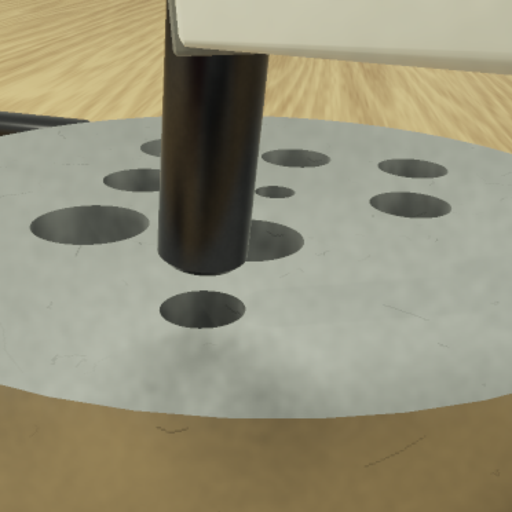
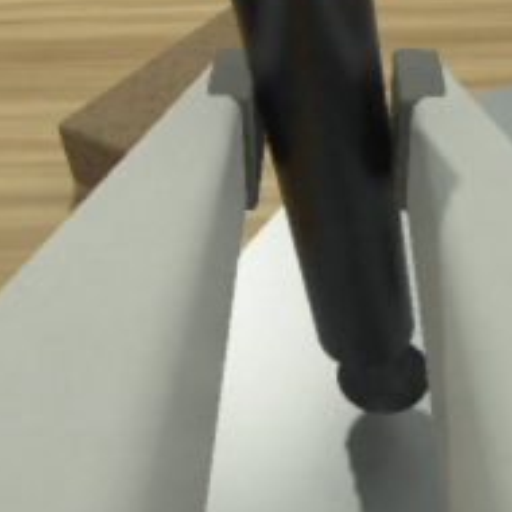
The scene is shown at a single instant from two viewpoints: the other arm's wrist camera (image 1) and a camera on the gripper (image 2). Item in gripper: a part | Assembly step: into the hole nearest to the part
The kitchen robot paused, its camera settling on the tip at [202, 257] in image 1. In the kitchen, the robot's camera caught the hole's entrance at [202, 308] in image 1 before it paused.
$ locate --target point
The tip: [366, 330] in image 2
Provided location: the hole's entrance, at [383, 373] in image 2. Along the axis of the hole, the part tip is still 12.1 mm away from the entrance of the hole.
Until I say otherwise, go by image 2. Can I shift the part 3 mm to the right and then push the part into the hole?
Not yet. Swing the part's back end 5 deg to the right and 5 deg away from the viewer, pivoting on its tip. Then make that move, and slide it straight in.
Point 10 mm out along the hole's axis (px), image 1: [201, 262]
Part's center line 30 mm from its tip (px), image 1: [213, 98]
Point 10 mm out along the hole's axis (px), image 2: [382, 336]
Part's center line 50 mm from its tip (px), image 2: [323, 104]
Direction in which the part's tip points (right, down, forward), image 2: [0.14, 0.76, 0.64]
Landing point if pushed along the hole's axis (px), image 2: [368, 375]
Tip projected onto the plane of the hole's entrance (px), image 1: [203, 314]
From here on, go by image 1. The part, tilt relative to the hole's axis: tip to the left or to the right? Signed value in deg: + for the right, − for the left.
-5
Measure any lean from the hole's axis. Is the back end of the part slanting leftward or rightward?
It slants rightward.
